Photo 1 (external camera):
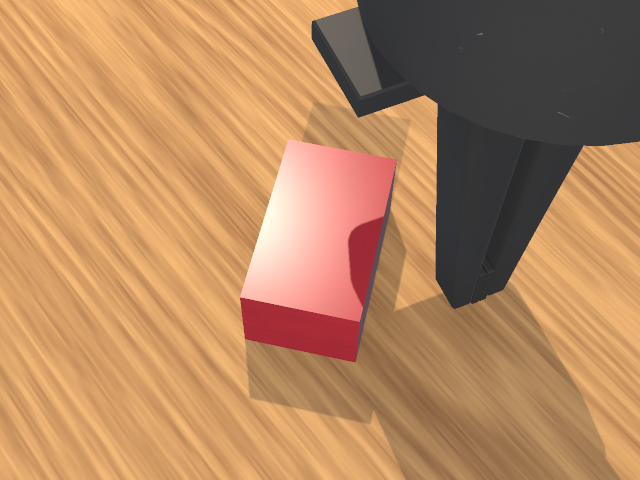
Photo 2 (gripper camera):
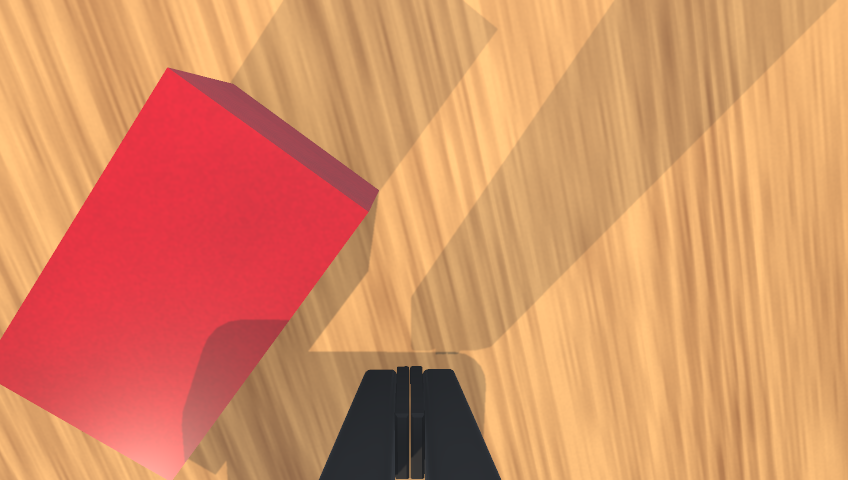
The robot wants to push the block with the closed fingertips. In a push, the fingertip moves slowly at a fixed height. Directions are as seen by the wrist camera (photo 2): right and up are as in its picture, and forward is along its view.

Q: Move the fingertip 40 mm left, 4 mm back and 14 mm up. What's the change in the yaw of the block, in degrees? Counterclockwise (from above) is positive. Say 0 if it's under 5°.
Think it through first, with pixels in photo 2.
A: The push goes from (409, 393) to (207, 330).
In photo 2, it goes mostly left.
The center of mass is at (204, 270). Projected to the push's height, it's at (213, 264).
The push's line passes below the center of mass.
Pushing left, below the center of mass, turns it clockwise.
Answer: -34
